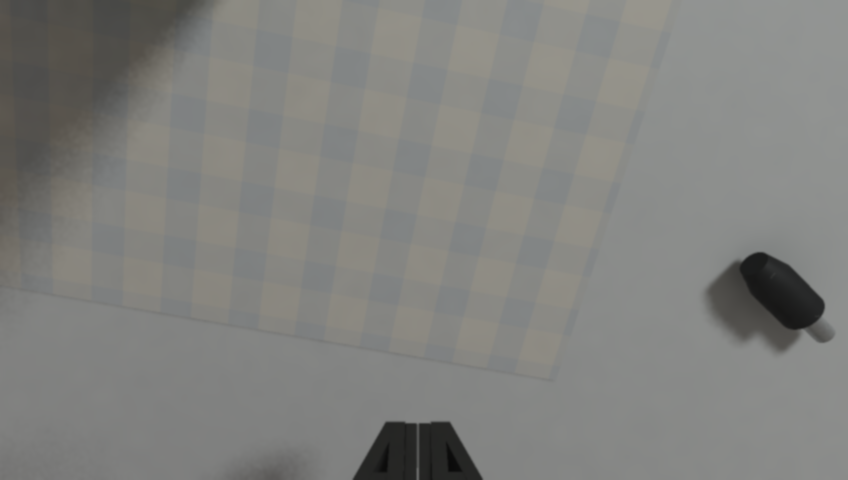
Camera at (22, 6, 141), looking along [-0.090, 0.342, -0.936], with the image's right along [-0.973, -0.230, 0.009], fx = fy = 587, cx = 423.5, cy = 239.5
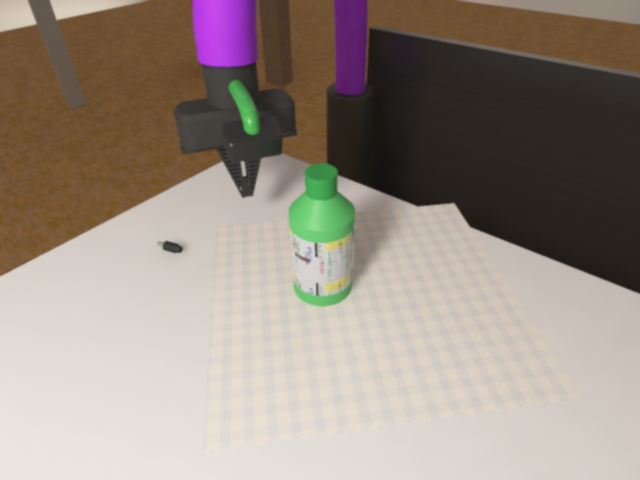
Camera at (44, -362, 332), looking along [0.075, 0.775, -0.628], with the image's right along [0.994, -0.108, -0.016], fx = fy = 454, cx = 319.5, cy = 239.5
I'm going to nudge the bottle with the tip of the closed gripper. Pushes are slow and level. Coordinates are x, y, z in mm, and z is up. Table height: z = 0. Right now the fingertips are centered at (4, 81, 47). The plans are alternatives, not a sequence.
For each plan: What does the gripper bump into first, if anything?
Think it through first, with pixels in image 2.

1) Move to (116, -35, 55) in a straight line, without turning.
Path of the gripper's tip: (247, 195) to (362, 246)
Height above the table: 47 mm to 55 mm
After 98 mm, the body of the gripper hits the bottle at (316, 167).
Answer: The bottle

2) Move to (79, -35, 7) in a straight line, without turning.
Path of the gripper's tip: (247, 195) to (324, 285)
Height above the table: 47 mm to 7 mm
After 34 mm, the body of the gripper hits the bottle at (305, 174).
Answer: The bottle

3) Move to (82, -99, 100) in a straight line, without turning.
Path of the gripper's tip: (247, 195) to (335, 257)
Height above the table: 47 mm to 100 mm
After 98 mm, a finger hits the bottle at (294, 201).
Answer: The bottle
